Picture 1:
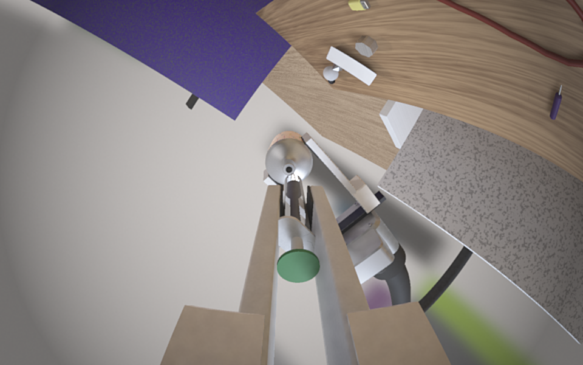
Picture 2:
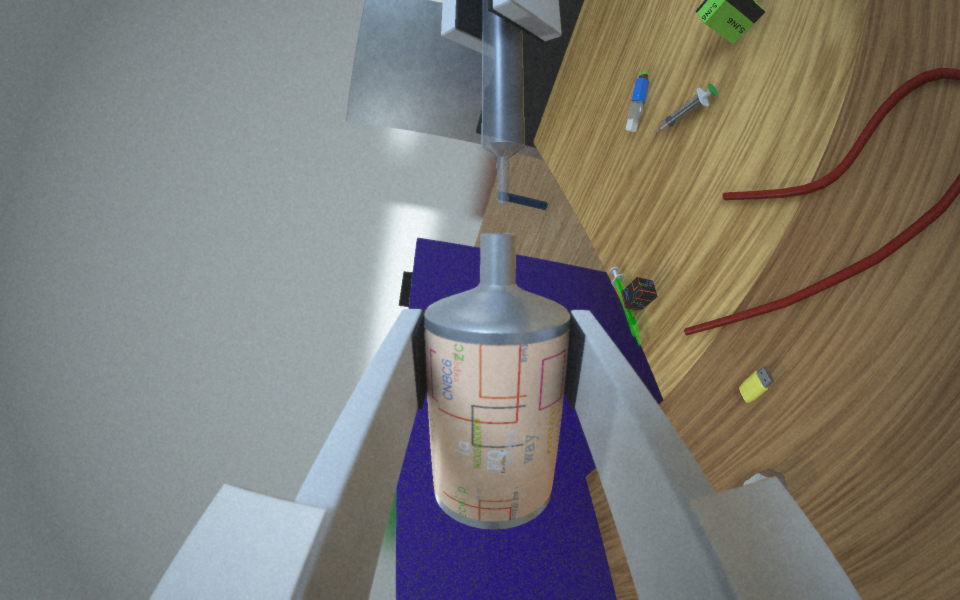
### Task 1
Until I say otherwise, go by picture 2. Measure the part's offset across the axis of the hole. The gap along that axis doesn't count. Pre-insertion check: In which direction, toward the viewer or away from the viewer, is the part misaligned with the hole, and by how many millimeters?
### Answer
Toward the viewer, 3 mm

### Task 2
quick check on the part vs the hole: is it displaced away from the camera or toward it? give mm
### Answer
toward the camera, 3 mm

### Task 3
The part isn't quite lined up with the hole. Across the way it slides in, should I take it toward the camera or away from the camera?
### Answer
away

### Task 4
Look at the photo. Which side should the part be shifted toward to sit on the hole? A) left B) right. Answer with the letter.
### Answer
A

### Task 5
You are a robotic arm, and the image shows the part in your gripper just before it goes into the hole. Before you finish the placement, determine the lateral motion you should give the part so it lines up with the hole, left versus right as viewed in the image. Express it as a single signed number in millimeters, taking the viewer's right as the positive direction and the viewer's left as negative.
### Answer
-1 mm

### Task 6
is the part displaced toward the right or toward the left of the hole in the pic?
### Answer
toward the right
